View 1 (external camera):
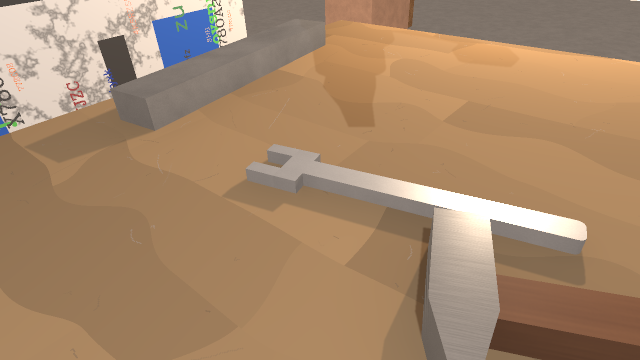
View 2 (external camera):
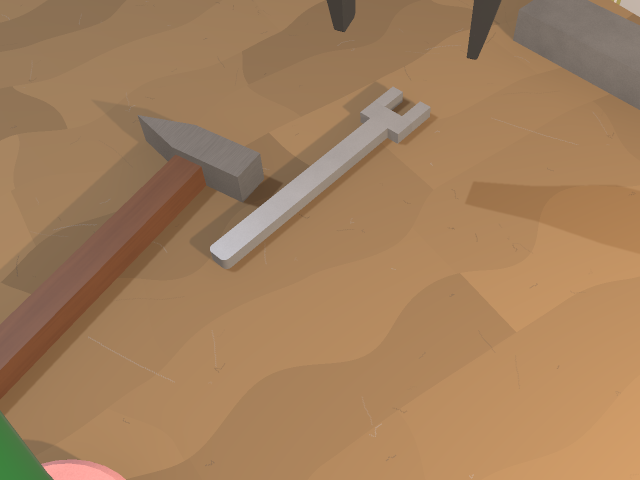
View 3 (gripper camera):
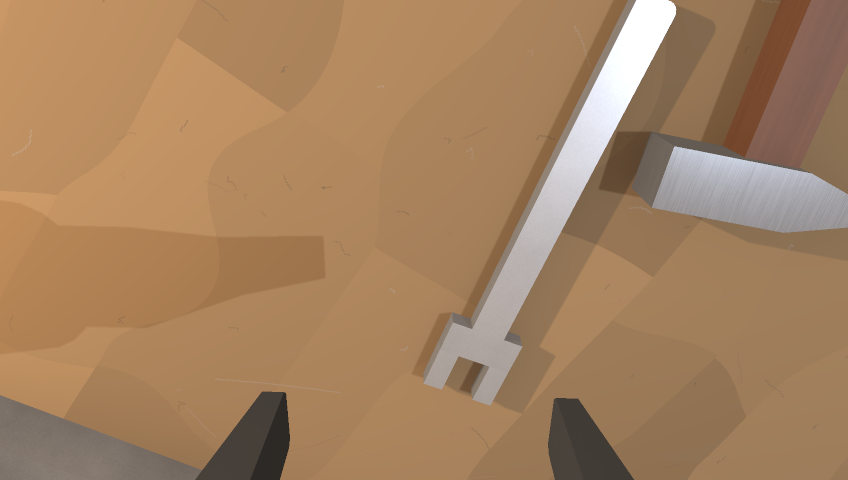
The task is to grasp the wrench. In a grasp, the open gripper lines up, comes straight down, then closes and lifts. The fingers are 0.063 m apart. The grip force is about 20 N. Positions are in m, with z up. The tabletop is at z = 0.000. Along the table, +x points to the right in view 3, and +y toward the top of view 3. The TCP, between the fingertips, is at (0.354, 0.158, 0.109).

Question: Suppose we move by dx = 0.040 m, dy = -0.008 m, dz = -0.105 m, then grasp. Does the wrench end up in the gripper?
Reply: Yes.
